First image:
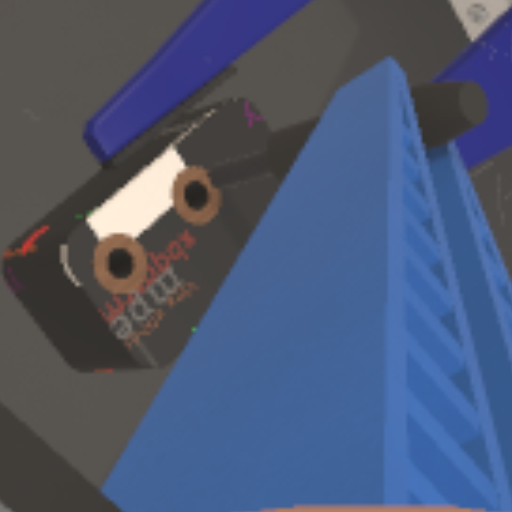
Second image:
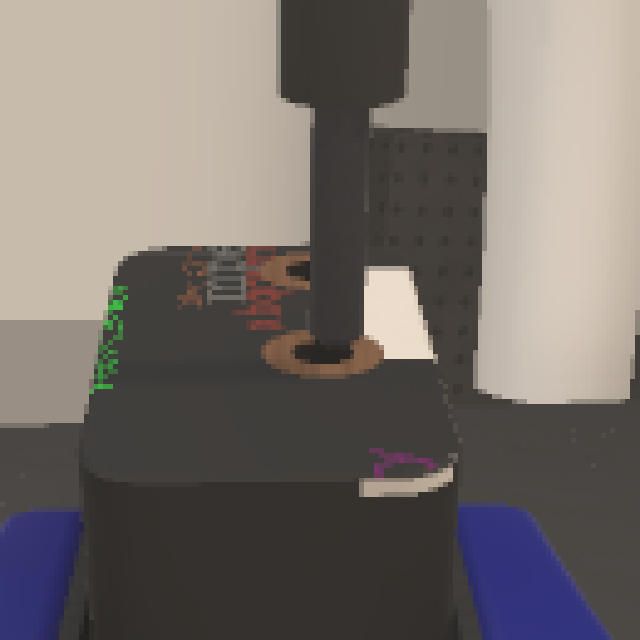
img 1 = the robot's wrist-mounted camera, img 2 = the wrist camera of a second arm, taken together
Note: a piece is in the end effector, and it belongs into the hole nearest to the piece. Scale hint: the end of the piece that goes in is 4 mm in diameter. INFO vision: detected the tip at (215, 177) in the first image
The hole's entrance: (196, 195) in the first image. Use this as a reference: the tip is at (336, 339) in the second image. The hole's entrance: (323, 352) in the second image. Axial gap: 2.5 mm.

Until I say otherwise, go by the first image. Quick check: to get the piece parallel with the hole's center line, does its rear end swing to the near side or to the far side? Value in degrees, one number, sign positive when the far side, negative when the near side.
-1.7

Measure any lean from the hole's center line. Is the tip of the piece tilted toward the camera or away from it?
toward

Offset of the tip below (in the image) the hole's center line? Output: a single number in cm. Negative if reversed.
-0.20

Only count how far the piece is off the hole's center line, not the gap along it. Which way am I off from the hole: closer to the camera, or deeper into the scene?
Deeper into the scene.

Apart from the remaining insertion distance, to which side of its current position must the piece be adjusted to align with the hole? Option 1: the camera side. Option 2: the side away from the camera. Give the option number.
1

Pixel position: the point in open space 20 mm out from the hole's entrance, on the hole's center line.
(274, 176)

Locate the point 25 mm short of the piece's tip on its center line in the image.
(320, 147)

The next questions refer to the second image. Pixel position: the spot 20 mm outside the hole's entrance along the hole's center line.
(325, 85)

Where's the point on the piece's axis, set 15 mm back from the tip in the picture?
(340, 136)

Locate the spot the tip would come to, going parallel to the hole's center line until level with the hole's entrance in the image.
(335, 370)

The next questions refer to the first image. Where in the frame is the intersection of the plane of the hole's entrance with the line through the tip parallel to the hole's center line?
(206, 179)

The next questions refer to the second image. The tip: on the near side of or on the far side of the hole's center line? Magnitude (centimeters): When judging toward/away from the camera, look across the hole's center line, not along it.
Near side, 0.33 cm

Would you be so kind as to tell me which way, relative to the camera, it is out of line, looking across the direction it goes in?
Toward the camera
